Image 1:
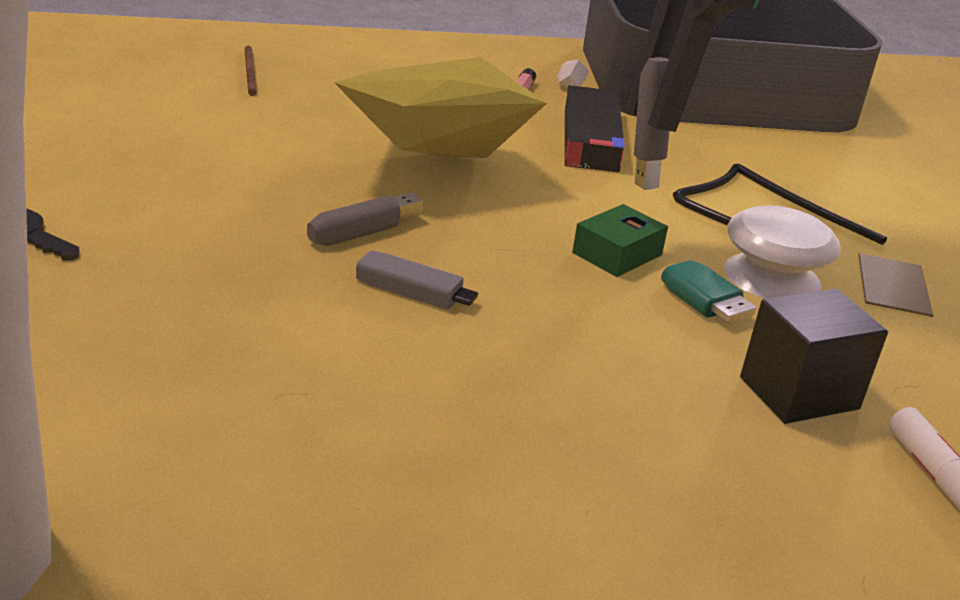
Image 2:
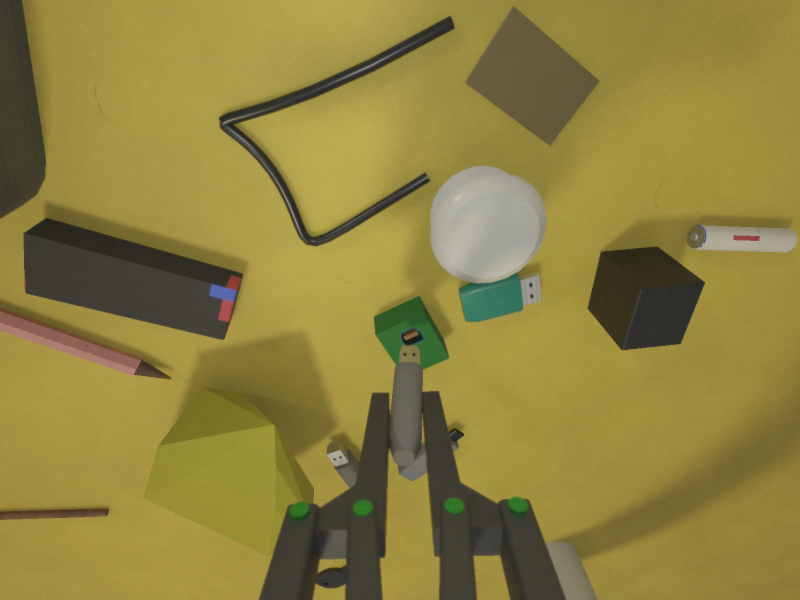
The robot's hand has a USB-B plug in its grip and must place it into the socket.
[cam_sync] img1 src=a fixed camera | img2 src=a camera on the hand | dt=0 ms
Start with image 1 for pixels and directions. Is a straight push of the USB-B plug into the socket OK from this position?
No. Tilt the USB-B plug's tail end 6 degrees to the right and 7 degrees toward the viewer, pivoting on its tip. Turn it 25 degrees anticlockwise, as seen from its tail end. Move the USB-B plug 2.1 mm to the left and 4.1 mm toward the viewer. Then slide it straight in.
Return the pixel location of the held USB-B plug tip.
[647, 186]
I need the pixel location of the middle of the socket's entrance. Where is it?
[634, 222]
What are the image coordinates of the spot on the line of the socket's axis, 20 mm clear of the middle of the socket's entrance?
[643, 176]
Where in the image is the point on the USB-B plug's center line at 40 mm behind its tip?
[656, 85]
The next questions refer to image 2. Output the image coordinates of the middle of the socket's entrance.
[411, 336]
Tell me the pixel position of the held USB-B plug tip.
[410, 351]
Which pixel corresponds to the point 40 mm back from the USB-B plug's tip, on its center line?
[405, 433]
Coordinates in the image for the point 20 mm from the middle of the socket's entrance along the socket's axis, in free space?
[417, 368]
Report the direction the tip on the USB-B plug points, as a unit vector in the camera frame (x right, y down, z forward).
[0.06, -0.57, 0.82]
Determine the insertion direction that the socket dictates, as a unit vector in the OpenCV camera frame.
[-0.10, -0.55, 0.83]
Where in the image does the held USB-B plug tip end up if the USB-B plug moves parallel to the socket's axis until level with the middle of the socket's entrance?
[405, 330]
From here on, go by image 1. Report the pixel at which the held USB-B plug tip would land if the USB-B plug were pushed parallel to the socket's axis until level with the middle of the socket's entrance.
[640, 218]
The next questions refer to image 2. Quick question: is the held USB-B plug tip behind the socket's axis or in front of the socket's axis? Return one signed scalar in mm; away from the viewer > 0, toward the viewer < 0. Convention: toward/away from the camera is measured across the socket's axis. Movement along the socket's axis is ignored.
-4.2
